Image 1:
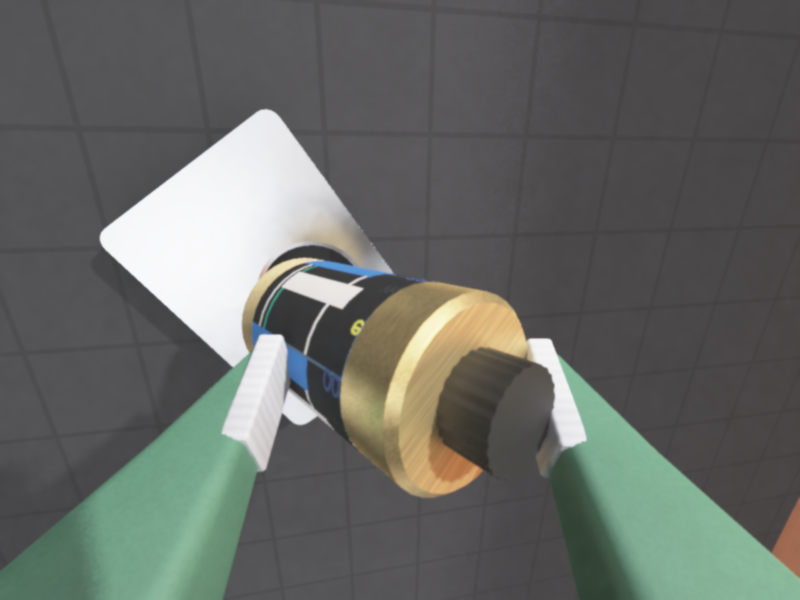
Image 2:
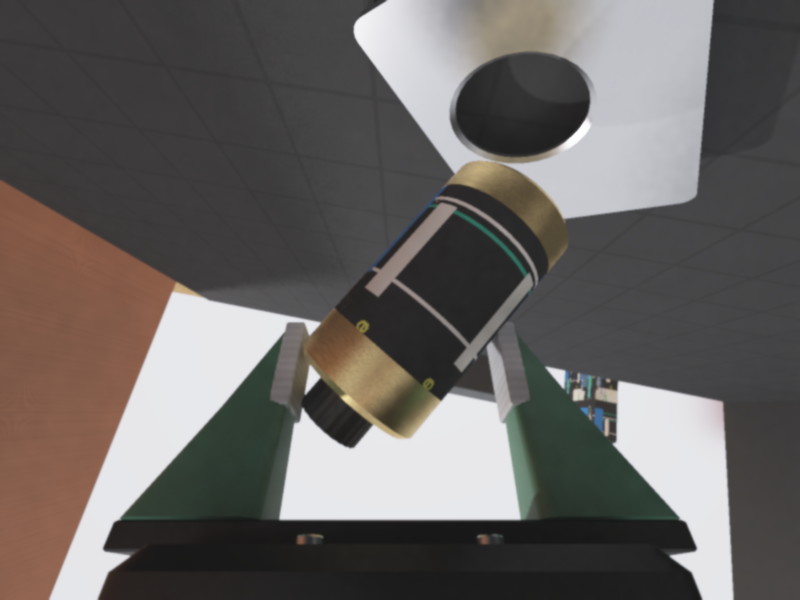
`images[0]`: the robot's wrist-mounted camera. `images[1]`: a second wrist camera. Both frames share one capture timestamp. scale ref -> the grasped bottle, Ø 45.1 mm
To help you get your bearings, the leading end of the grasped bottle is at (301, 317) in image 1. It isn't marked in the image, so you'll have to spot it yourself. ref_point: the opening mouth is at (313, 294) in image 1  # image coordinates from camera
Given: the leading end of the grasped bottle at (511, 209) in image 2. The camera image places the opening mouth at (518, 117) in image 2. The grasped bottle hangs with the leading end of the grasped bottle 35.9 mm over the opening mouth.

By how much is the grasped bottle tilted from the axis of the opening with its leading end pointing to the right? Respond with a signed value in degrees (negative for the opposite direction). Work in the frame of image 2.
+30

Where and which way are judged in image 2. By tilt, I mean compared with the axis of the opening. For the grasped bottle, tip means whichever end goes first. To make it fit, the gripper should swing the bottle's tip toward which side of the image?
Left

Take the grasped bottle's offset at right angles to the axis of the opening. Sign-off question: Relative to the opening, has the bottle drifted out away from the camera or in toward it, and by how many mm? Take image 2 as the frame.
Out away from the camera, 4.0 mm

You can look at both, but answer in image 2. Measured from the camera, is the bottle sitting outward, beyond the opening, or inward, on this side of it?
Outward

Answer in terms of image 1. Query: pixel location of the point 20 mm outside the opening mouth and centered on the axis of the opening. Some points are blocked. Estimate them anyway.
(311, 310)

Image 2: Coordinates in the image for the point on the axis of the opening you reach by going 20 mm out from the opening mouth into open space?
(512, 163)

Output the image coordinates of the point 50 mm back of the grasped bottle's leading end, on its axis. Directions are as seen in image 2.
(418, 318)

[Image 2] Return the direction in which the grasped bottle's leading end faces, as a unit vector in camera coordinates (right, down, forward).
[0.65, -0.75, 0.12]

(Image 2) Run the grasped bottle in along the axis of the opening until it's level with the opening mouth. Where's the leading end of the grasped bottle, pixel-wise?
(522, 125)

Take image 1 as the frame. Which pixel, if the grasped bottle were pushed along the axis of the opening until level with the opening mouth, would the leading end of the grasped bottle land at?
(307, 287)

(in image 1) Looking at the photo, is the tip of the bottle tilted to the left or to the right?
To the left.
